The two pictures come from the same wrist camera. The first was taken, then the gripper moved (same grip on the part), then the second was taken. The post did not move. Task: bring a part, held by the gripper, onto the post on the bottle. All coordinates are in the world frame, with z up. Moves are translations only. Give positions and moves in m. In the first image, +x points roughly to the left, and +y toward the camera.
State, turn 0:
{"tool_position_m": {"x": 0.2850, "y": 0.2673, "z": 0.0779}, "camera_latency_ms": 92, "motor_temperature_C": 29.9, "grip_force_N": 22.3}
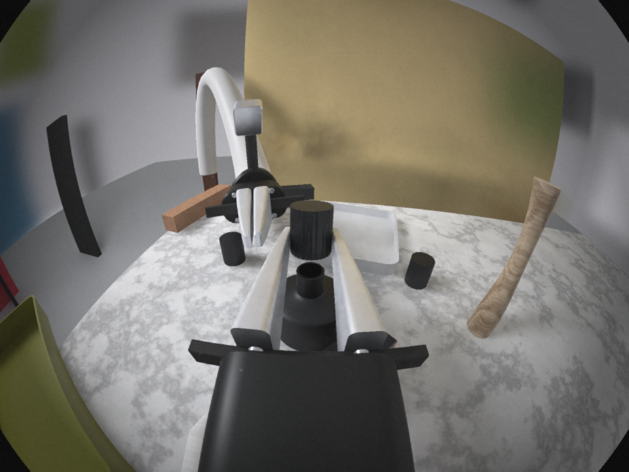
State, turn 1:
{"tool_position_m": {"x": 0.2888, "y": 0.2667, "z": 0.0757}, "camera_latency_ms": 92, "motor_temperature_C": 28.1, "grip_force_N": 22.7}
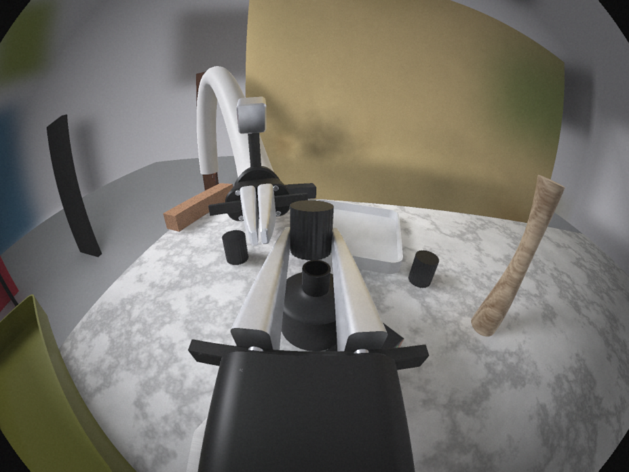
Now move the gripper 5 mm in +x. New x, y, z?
{"x": 0.2938, "y": 0.2667, "z": 0.0757}
